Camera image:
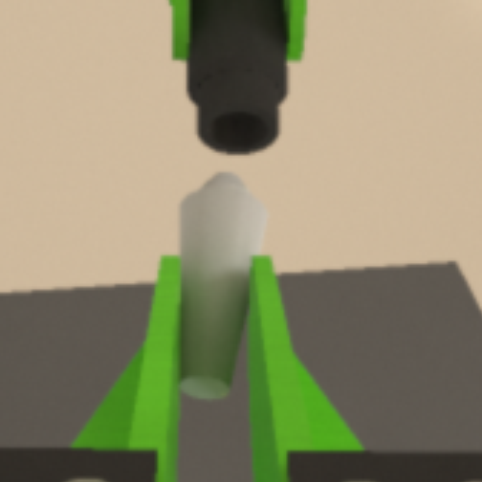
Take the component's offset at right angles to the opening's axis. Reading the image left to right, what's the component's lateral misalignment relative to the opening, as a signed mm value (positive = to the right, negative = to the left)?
-1.6 mm

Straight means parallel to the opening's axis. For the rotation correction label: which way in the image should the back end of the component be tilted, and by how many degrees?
Right, 5°

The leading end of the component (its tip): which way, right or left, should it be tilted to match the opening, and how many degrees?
Left, 5°

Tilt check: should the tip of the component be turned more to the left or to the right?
left
